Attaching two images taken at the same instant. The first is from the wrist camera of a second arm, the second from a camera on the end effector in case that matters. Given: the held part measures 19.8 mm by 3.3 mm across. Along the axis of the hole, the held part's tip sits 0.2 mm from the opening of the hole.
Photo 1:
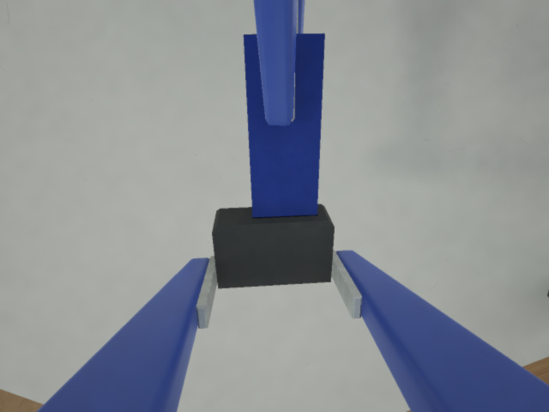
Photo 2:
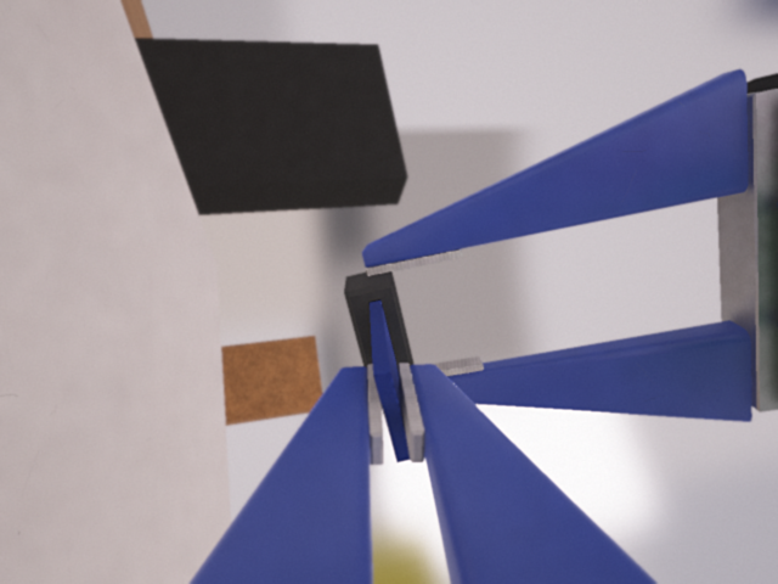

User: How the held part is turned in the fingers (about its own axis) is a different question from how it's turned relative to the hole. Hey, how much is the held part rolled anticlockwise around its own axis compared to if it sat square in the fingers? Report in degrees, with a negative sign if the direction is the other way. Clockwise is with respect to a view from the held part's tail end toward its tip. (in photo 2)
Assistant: 12
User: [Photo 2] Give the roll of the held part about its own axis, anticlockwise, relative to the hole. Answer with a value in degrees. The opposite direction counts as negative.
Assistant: 0
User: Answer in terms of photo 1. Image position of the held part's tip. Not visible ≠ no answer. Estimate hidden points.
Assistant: (284, 214)
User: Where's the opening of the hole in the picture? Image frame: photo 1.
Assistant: (284, 214)
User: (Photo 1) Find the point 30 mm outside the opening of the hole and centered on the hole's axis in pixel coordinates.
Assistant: (284, 114)
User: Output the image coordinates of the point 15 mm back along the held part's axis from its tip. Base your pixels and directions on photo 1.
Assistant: (284, 167)
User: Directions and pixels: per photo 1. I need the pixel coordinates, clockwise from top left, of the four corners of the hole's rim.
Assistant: (252, 213), (316, 210), (318, 215), (252, 218)
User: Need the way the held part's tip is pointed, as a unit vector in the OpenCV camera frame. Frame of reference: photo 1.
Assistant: [0.01, 0.90, 0.43]
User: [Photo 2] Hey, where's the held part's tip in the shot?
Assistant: (383, 332)
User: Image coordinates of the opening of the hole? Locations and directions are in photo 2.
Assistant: (382, 332)
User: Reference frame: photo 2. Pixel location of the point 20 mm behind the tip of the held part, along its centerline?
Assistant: (386, 359)
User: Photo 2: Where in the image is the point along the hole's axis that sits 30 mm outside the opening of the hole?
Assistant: (387, 376)
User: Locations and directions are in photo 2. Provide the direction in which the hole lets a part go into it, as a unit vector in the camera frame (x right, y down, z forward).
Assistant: [-0.06, -0.27, 0.96]
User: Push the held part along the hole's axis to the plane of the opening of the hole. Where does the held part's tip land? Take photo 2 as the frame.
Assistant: (383, 332)
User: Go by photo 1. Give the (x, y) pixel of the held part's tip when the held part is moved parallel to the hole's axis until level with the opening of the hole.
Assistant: (284, 214)
